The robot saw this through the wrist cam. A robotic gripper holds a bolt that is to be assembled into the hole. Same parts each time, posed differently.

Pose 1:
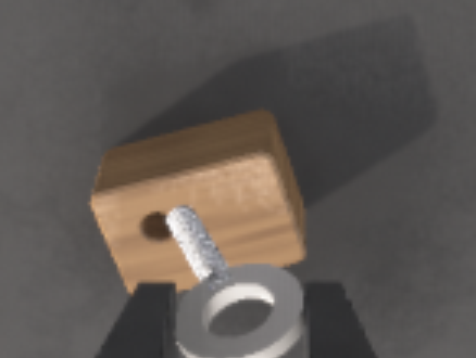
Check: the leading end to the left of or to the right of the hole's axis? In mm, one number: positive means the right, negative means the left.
4
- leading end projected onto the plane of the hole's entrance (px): [187, 178]

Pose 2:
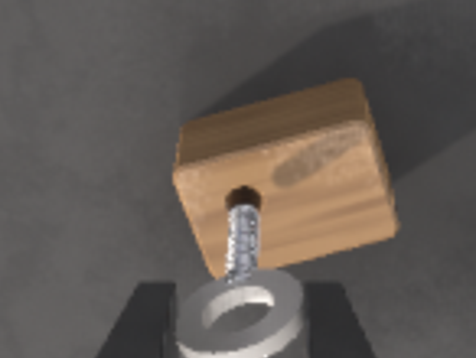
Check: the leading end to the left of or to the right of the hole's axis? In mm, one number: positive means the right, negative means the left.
0
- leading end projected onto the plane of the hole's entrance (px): [245, 202]

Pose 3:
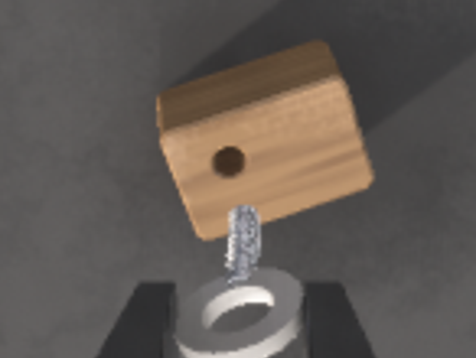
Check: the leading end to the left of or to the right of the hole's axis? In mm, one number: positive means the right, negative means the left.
0
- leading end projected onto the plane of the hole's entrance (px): [234, 171]

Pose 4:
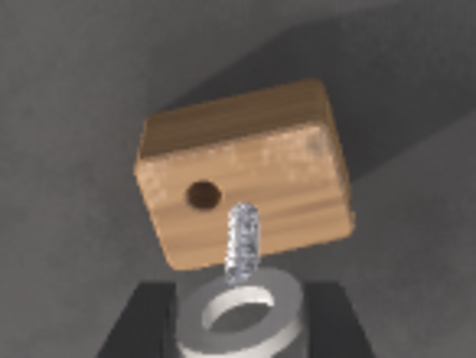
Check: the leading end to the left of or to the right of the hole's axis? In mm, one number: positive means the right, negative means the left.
7
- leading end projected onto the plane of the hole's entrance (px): [245, 189]

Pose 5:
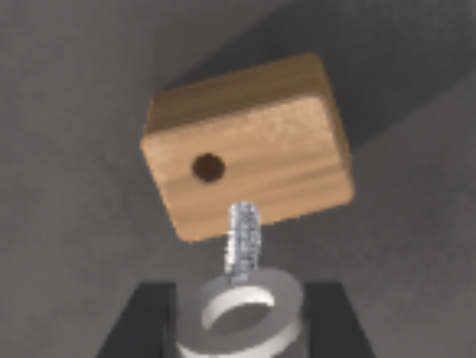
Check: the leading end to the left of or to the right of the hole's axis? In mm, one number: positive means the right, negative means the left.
7
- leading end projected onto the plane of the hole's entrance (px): [246, 159]

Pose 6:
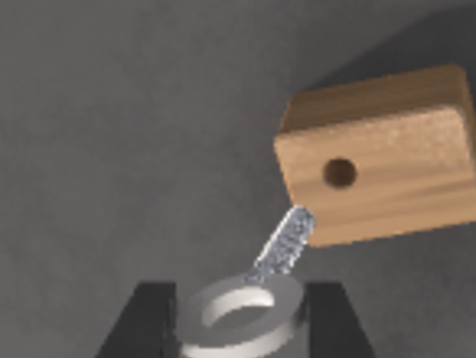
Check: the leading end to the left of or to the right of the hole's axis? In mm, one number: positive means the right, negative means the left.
-4
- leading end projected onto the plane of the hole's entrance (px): [316, 168]

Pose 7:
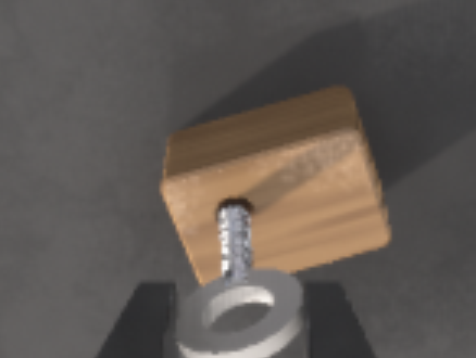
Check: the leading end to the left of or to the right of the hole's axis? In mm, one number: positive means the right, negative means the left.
0
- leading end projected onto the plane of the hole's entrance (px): [234, 213]

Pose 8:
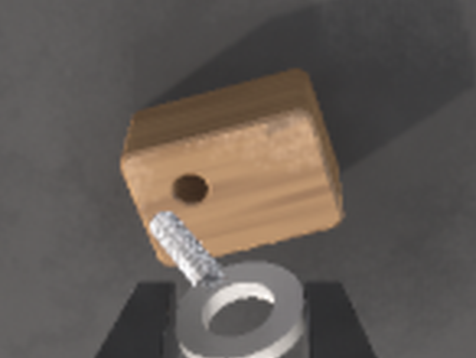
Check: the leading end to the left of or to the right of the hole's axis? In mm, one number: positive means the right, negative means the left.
-4
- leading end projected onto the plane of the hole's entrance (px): [169, 188]
